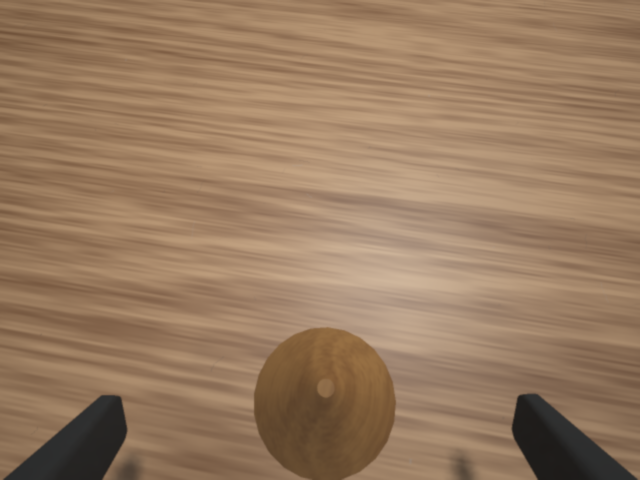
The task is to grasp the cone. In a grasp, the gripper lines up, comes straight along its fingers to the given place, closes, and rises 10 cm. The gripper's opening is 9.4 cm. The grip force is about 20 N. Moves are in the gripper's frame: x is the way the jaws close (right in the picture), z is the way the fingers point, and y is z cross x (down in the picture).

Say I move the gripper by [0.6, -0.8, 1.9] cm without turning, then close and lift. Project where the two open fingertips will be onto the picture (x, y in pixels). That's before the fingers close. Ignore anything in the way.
[175, 341] and [508, 340]

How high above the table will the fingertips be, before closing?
2.4 cm

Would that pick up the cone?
No.
